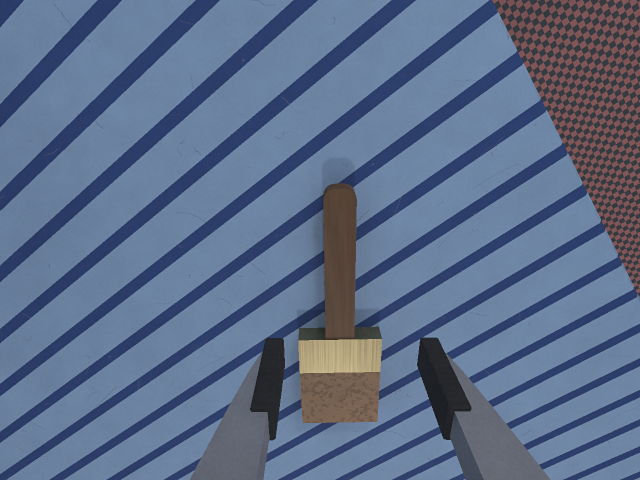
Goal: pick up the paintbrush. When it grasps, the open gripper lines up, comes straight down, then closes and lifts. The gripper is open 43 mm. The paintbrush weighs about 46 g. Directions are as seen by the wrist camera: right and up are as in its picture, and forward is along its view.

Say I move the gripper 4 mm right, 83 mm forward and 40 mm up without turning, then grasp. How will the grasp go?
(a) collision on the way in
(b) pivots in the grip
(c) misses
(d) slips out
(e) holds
c
